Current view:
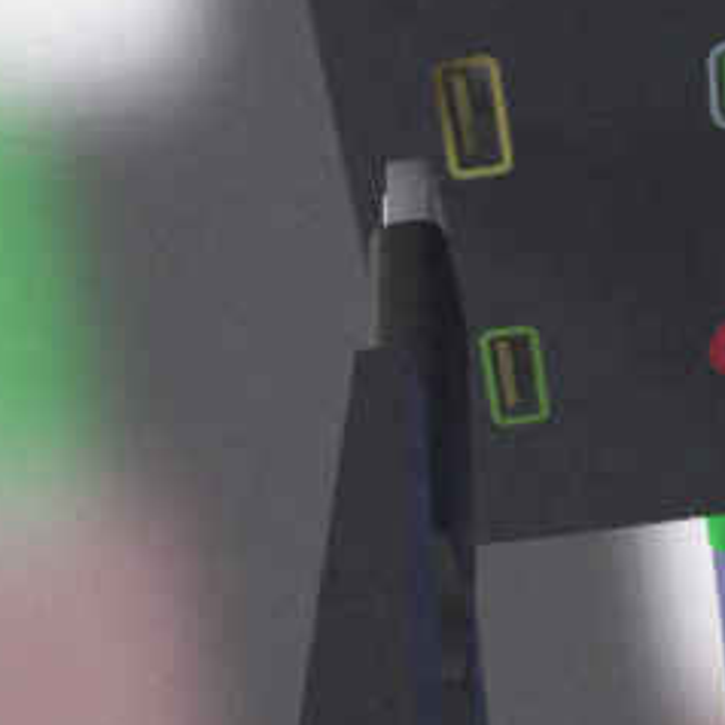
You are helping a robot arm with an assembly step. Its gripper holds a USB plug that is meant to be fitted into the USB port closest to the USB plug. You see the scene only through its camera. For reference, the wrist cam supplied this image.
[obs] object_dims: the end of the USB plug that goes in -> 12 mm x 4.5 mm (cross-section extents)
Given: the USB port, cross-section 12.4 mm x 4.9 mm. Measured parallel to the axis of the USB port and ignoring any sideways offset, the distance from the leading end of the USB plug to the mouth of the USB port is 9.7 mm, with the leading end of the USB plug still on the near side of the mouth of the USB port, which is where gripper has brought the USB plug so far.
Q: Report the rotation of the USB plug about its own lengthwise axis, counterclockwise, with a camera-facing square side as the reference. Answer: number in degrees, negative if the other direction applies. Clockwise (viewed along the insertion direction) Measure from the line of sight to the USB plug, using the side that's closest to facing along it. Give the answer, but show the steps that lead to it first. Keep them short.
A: Across its leading end, its midline runs from x=397, y=208 to x=440, y=202
Square to the camera, that would run from x=396, y=206 to x=441, y=205
So it's rolled about 10° counterclockwise
Answer: +10
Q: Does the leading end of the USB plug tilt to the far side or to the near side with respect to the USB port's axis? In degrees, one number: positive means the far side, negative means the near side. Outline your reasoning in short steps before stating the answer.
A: Leading end at x=419, y=205
20 mm back along its center line: x=420, y=339
If it were straight, that would be at x=418, y=320
The difference has a component of 20.5 px to the far side
At about 8.78 px/mm, that's 20.5 / 8.78 = 2.3 mm
Its tail end leans asin(2.3 / 20) = 7° that way, so its leading end points to the near side
Answer: -7
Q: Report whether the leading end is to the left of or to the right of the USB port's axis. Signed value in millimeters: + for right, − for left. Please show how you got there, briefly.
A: Leading end at x=419, y=205, USB port at x=473, y=118
Gap along the axis ≈ 9.7 mm
Pushed straight in, it lands at x=419, y=158
Its miss has a component of 55.3 px left
Scale that way ≈ 9.43 px/mm
Offset = 55.3 / 9.43 = 5.9 mm
Answer: -5.9
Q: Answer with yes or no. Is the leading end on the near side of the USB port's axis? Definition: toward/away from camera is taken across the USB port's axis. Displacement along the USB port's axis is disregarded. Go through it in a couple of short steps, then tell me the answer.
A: Leading end at x=419, y=205, USB port at x=473, y=118
Gap along the axis ≈ 9.7 mm
Pushed straight in, it lands at x=419, y=158
Its miss has a component of 38.8 px to the far side
Scale that way ≈ 8.19 px/mm
Offset = 38.8 / 8.19 = 4.7 mm
Answer: No
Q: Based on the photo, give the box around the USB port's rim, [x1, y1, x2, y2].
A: [441, 62, 504, 171]
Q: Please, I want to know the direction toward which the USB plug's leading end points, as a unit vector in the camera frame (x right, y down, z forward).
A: [-0.02, -0.73, 0.68]
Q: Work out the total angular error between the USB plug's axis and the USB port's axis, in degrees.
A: 7°
